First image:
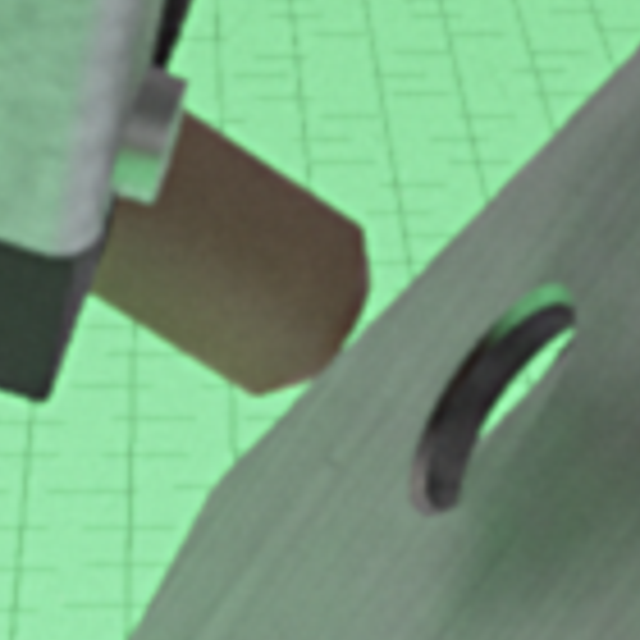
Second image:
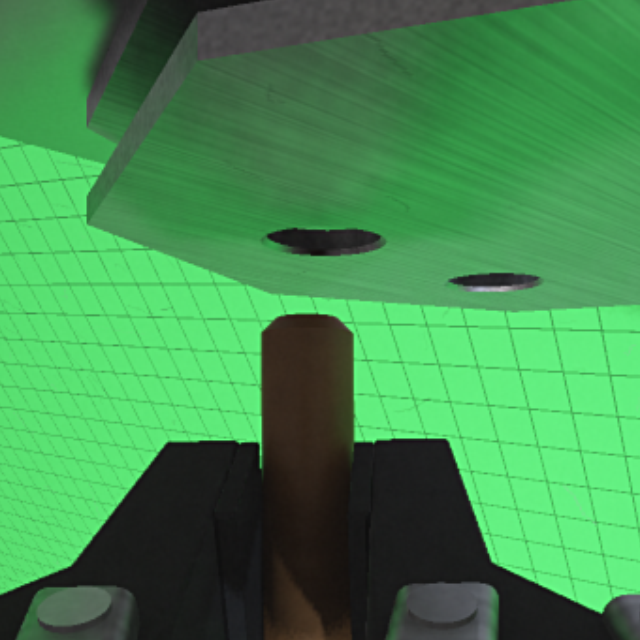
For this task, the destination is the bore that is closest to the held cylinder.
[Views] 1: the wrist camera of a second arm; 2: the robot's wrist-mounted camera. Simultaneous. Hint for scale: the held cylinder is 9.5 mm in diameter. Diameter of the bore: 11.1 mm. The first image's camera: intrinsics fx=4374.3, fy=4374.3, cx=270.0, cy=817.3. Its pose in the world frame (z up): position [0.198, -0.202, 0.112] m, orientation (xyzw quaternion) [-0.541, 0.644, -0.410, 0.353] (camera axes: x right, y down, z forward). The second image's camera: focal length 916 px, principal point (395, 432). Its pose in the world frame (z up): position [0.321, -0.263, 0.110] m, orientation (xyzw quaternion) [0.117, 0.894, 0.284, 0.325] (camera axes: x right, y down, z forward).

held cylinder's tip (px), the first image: (331, 327)
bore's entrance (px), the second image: (324, 242)
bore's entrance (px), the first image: (490, 400)
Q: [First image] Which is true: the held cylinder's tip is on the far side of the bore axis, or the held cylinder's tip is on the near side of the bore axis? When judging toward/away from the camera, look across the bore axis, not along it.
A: far side
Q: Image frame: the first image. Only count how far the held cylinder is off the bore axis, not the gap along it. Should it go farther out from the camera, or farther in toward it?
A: Farther in toward the camera, 4.6 mm.
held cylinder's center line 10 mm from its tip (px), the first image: (155, 213)
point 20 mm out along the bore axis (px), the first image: (135, 168)
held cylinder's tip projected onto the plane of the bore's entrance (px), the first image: (447, 402)
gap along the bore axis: 6.8 mm
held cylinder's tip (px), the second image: (307, 318)
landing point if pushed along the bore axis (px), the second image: (306, 252)
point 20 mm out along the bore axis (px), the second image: (325, 447)
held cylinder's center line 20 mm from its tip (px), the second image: (309, 514)
